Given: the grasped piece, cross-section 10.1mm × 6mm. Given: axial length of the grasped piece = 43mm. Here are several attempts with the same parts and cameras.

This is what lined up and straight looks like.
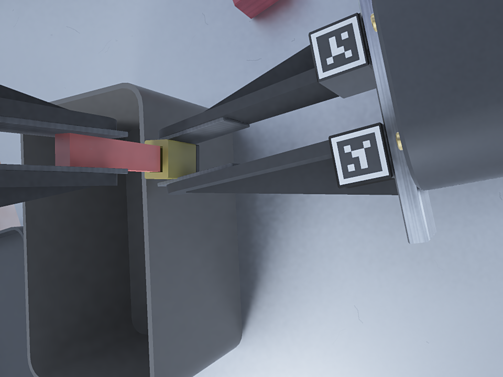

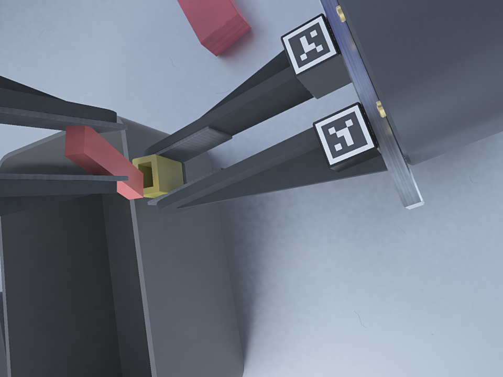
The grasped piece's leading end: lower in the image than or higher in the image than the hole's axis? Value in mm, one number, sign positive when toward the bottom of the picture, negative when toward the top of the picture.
+5.1

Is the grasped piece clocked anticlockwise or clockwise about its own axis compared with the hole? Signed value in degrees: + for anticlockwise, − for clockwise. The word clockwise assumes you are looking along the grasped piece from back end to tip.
+2

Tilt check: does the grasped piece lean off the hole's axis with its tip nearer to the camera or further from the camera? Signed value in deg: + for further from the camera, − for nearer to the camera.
+8

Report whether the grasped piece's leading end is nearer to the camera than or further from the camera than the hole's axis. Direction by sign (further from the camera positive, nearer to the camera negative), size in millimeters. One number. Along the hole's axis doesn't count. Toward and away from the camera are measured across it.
+0.8

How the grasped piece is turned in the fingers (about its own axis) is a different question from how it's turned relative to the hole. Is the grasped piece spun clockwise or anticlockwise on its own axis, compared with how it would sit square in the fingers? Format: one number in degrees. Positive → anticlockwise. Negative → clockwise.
+9
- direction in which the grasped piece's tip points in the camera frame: [0.14, 0.32, 0.94]

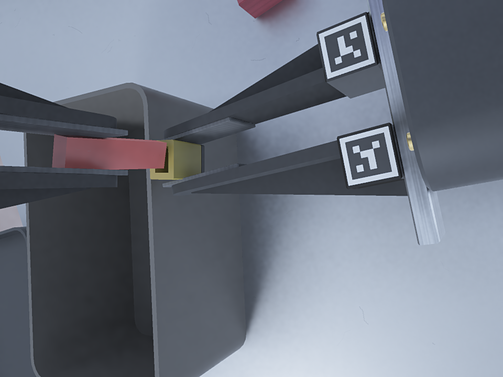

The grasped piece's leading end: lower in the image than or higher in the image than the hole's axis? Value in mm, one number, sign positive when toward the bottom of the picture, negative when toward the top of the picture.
-2.1

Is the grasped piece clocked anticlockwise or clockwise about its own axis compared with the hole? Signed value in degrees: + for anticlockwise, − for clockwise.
-11

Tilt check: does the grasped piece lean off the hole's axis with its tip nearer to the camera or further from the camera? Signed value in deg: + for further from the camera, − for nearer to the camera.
-5

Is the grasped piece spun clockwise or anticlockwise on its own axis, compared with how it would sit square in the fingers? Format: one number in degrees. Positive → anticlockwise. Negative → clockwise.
-12
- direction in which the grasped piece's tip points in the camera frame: [0.49, -0.06, 0.87]

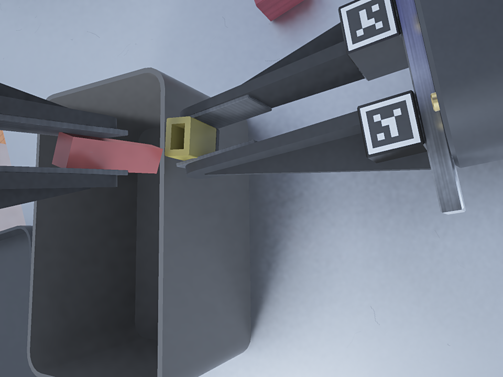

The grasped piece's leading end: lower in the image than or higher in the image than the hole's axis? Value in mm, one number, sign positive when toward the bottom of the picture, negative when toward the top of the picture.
+11.2

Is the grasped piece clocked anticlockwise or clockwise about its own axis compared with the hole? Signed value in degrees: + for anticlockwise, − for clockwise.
-18

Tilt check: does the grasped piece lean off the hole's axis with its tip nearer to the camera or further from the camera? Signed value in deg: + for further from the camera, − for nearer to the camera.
+2

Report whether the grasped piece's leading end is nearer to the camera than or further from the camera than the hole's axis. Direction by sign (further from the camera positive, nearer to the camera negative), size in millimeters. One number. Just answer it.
+5.8

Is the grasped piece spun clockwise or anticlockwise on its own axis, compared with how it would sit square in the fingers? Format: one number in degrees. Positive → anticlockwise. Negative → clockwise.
-18
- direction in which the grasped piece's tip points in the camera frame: [0.40, -0.01, 0.92]

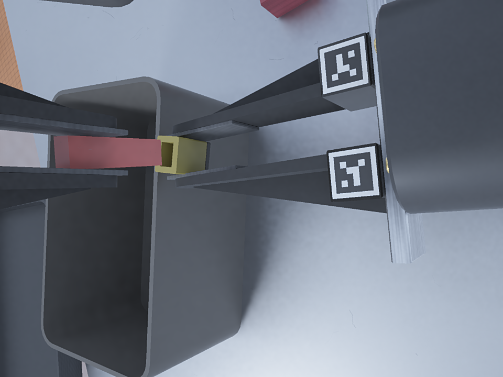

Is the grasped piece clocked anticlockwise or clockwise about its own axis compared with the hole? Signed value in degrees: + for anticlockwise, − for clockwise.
+6

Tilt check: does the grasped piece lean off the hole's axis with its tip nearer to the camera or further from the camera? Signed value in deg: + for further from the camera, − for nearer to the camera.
+3

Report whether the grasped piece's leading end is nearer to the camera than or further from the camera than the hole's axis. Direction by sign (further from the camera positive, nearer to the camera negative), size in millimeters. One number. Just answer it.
-2.5

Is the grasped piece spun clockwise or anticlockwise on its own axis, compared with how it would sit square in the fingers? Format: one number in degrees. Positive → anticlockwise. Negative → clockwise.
0
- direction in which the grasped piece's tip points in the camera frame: [0.42, -0.08, 0.90]

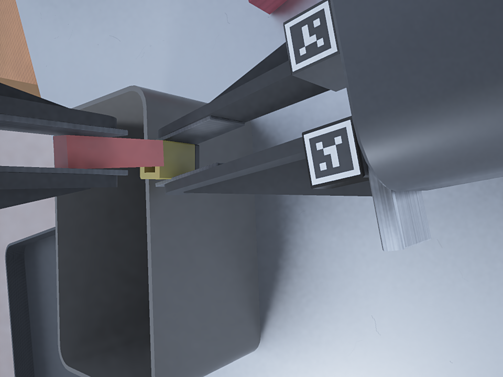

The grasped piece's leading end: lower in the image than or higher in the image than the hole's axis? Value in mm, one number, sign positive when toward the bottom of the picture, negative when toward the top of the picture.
-2.6

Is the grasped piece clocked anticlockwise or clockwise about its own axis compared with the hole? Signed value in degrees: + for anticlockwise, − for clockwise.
0

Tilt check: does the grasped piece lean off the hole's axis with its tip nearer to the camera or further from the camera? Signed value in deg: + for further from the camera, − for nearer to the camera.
+7

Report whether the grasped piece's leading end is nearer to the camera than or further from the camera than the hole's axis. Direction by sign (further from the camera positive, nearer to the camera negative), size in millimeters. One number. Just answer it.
-5.2

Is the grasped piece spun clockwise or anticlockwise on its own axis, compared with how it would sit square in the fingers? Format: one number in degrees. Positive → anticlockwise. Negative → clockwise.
0
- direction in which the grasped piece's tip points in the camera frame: [0.46, -0.07, 0.89]

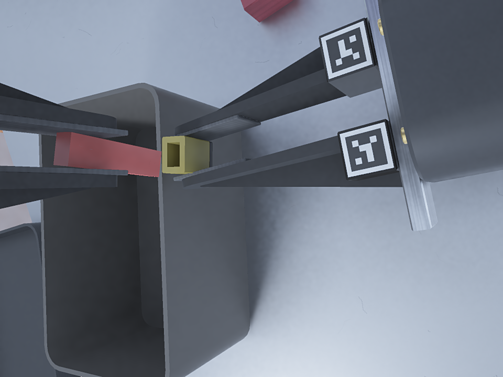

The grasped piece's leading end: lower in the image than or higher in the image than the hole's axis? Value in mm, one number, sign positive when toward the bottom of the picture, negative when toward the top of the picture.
+4.6

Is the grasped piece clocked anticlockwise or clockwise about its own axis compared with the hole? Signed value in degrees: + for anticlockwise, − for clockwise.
-5

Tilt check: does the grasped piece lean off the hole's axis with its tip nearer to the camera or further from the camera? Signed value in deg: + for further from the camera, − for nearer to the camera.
-1

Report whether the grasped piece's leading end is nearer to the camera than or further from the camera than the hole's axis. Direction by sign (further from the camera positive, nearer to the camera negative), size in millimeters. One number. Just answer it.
0.0

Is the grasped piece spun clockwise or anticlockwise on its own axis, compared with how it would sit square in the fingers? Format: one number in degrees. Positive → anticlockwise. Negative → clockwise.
-5
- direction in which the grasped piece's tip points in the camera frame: [0.41, 0.05, 0.91]

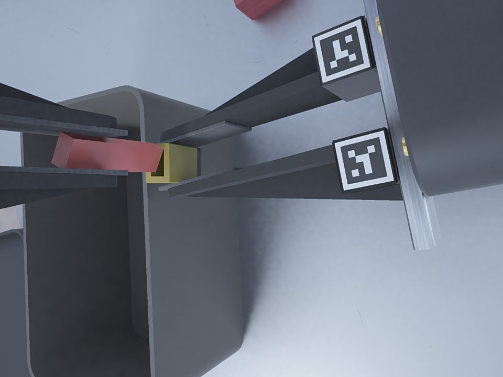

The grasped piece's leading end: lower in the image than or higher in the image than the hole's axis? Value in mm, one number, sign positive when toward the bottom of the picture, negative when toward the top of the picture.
-2.1

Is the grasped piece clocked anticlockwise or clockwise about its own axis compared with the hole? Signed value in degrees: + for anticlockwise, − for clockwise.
-24

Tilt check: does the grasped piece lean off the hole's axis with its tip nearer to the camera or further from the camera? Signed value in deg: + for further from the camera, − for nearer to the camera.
0

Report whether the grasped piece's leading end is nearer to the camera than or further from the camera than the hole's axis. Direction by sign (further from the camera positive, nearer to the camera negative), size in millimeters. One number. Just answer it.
+1.7

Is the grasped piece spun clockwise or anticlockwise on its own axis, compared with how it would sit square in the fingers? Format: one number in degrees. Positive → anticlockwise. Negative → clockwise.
-24
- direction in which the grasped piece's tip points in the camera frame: [0.40, -0.03, 0.91]
